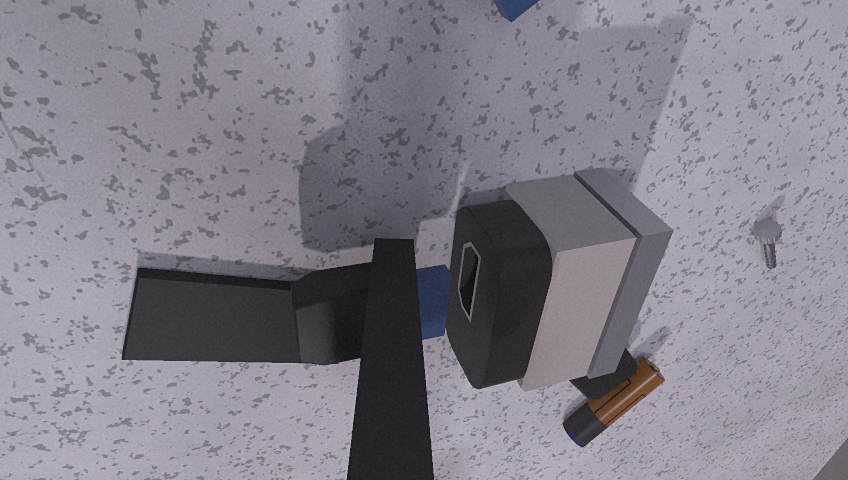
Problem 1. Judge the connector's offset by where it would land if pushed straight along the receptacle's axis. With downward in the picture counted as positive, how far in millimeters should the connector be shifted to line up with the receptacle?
-3.7 mm
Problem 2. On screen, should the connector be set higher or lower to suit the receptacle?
higher
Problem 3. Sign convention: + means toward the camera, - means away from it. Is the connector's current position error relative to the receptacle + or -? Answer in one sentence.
The error is +.
